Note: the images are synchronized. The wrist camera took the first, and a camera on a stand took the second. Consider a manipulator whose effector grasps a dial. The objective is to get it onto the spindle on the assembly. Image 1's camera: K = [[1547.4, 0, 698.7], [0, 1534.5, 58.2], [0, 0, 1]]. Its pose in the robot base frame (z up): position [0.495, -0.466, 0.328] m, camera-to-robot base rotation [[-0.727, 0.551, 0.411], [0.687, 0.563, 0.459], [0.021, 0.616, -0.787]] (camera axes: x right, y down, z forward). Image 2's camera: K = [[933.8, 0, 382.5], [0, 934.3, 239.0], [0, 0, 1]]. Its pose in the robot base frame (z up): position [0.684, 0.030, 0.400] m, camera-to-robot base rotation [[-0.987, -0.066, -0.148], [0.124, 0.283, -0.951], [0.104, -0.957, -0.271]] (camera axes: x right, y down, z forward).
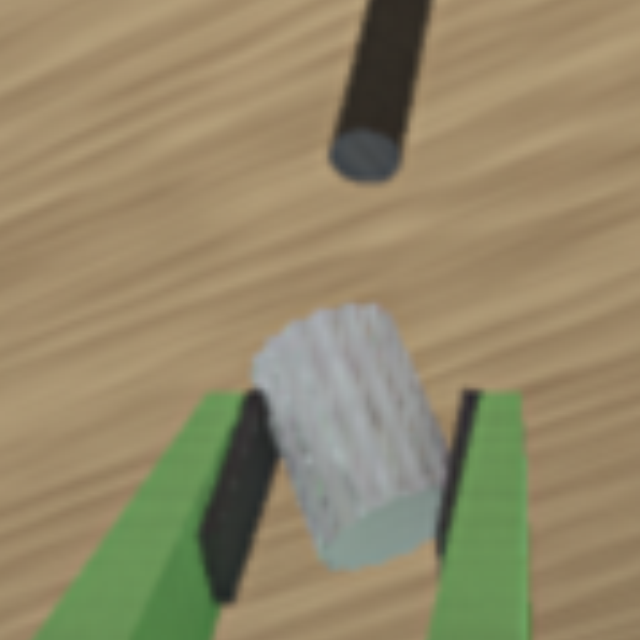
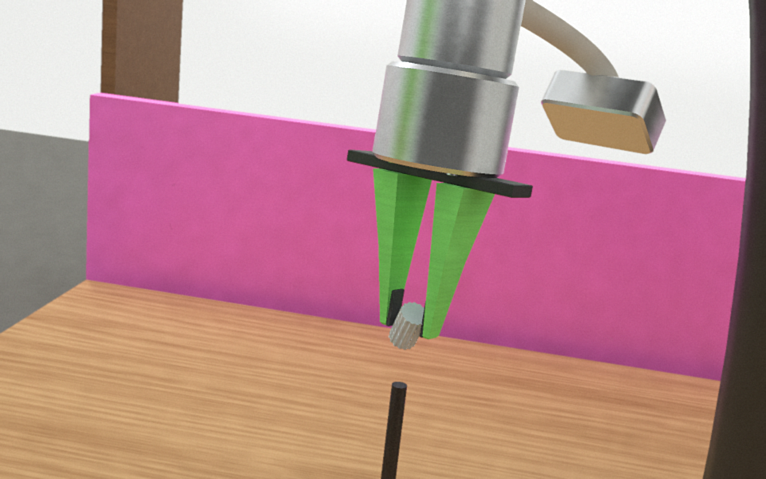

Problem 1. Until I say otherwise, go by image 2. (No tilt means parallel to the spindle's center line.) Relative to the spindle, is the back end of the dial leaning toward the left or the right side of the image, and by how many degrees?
Toward the right side, 13 degrees

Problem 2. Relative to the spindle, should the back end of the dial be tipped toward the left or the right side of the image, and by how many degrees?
Toward the left side, 13 degrees

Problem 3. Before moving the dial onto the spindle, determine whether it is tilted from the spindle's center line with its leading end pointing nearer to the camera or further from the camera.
Further

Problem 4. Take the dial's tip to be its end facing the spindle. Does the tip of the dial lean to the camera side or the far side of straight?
It leans to the far side, by 28°.

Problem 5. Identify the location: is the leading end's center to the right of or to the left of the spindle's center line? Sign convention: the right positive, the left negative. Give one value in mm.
-1

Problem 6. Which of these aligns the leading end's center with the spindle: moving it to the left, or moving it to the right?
Right
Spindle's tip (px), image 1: (365, 158)
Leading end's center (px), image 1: (322, 346)
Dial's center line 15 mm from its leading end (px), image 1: (375, 477)
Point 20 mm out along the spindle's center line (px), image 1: (335, 289)
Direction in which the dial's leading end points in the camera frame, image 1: [-0.46, -0.73, 0.51]
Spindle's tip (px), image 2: (399, 384)
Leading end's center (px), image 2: (402, 338)
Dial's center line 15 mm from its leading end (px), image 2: (411, 320)
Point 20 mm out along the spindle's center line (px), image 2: (403, 348)
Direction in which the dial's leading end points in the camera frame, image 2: [-0.29, 0.68, 0.68]
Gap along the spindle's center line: 26 mm
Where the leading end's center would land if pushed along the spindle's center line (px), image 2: (396, 385)
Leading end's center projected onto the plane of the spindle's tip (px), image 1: (362, 170)
